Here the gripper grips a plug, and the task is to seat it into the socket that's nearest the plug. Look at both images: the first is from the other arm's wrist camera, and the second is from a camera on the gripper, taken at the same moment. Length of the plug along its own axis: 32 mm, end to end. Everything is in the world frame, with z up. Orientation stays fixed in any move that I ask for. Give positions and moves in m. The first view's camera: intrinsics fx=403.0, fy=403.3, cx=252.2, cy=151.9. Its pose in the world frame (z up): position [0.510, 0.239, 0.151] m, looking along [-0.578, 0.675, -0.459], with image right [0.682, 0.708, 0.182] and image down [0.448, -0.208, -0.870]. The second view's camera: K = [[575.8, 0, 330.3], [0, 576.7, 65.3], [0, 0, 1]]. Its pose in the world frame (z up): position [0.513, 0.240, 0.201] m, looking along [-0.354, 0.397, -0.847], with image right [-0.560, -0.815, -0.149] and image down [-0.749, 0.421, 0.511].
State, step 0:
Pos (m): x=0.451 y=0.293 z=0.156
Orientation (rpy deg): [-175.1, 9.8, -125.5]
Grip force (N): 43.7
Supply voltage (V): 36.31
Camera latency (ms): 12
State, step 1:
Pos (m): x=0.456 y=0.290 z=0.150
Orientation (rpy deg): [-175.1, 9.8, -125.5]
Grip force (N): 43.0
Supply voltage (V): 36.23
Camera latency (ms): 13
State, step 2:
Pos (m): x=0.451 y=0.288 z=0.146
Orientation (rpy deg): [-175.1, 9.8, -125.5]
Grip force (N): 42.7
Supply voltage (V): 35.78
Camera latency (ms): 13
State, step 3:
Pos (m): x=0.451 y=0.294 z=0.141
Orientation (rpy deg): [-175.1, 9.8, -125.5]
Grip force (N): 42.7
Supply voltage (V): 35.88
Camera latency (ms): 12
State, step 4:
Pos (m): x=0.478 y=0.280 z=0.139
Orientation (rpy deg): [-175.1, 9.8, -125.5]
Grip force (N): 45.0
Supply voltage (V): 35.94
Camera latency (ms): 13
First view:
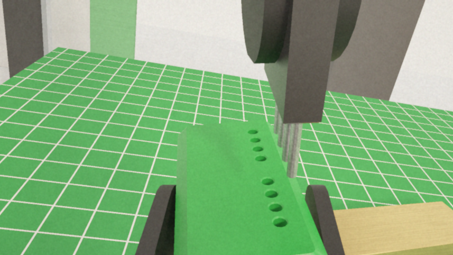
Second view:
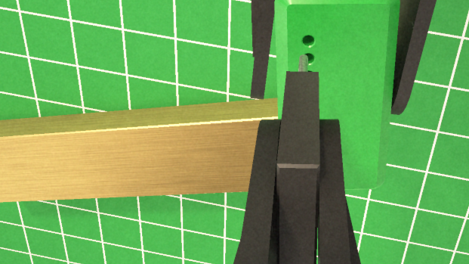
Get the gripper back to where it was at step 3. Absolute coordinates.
x=0.451 y=0.294 z=0.141

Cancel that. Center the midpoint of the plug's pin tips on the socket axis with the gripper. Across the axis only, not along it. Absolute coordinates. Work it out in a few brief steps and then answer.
Now at x=0.478 y=0.280 z=0.139
Move by x=-0.002 y=0.000 z=0.000
x: 0.478 - 0.002 = 0.476
y: 0.280 + 0.000 = 0.280
z: 0.139 + 0.000 = 0.139
So: x=0.476 y=0.280 z=0.139

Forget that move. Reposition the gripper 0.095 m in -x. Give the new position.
x=0.383 y=0.280 z=0.139
